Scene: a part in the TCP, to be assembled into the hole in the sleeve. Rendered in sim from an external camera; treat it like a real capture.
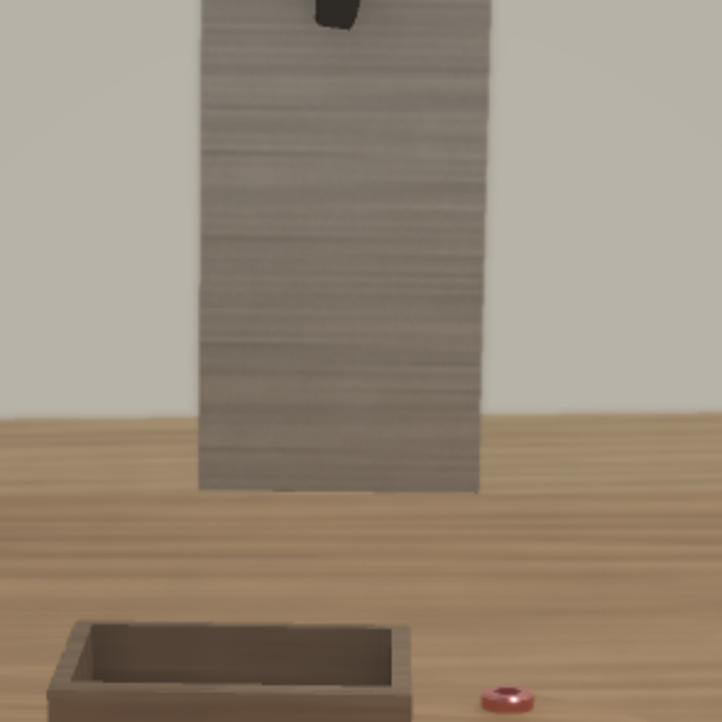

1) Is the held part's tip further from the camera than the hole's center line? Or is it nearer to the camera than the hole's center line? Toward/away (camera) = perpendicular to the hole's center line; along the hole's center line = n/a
Further

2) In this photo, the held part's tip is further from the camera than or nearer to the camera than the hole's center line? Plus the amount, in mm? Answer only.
24 mm further

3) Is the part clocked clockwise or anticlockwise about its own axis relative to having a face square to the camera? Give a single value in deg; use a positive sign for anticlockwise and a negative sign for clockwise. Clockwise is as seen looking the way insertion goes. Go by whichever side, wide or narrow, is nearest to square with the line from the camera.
1

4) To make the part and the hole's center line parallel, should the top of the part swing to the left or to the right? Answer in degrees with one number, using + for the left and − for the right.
0

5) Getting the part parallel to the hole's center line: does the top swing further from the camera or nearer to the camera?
Further

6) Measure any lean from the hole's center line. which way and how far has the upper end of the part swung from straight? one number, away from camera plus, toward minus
-2°

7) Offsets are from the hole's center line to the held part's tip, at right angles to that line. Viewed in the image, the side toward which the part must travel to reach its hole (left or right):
Left

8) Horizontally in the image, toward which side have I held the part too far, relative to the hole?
The right.
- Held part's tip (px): (337, 468)
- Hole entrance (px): (236, 654)
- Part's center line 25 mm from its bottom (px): (340, 258)
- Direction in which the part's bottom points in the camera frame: [-0.02, 0.97, 0.24]

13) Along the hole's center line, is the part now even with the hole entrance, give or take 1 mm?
No
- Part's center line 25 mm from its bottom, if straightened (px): (339, 257)
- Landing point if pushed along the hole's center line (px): (335, 606)
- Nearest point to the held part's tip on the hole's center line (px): (237, 508)
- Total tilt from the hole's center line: 2°
